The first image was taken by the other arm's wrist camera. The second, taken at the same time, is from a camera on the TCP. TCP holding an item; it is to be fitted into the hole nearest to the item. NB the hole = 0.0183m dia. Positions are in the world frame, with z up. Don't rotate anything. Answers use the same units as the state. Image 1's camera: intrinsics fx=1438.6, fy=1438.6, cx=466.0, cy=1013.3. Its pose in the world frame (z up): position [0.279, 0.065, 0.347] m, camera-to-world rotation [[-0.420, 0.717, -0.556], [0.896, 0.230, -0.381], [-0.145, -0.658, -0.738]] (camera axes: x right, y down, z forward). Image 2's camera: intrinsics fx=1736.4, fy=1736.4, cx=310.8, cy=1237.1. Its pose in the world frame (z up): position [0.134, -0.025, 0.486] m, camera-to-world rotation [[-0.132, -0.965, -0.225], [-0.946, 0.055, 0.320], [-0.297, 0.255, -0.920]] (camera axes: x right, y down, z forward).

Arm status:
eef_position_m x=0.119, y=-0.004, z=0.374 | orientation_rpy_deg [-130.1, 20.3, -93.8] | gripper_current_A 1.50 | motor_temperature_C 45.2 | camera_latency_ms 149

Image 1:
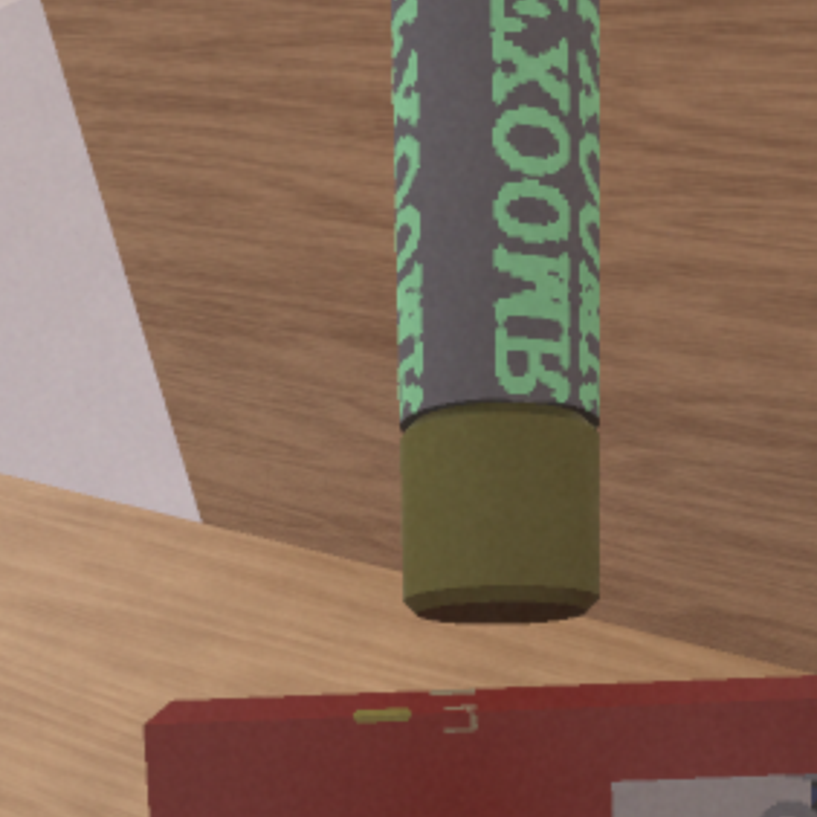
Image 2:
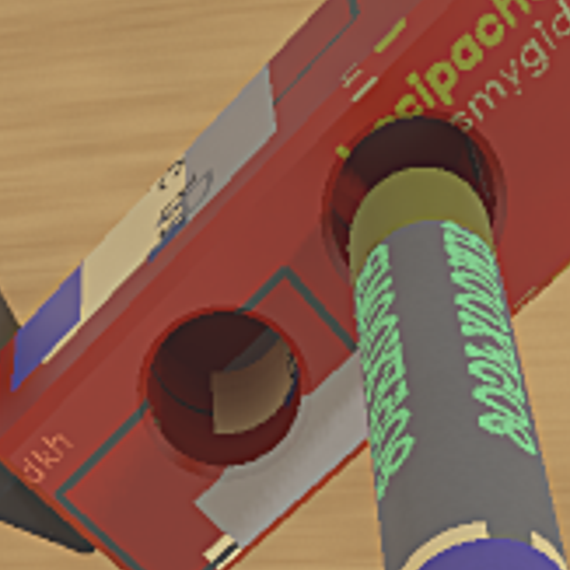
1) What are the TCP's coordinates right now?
x=0.119, y=-0.004, z=0.374
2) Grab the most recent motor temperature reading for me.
45.2 C
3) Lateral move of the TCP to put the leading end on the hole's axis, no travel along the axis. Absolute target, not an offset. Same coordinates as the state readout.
x=0.119, y=-0.004, z=0.374
